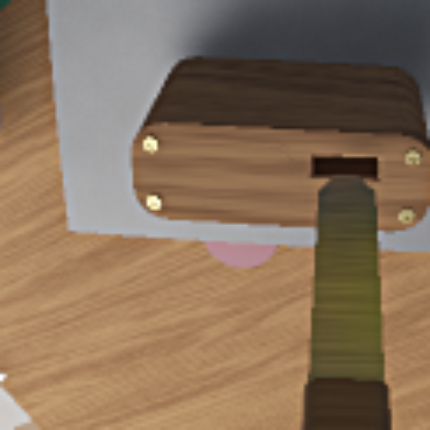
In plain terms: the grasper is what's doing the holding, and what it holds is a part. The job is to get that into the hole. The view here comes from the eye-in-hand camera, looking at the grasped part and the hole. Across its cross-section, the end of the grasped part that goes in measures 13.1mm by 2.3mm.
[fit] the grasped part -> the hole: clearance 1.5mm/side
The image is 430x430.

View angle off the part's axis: 32 deg
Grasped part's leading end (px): (347, 177)
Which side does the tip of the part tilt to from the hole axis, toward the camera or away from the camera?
Toward
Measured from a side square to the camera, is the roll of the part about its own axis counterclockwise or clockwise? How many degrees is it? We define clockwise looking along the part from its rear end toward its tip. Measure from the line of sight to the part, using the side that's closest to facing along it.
Clockwise, 2 deg
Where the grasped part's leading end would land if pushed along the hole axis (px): (347, 162)
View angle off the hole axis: 28 deg
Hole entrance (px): (346, 167)
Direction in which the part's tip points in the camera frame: [0.01, -0.49, 0.87]
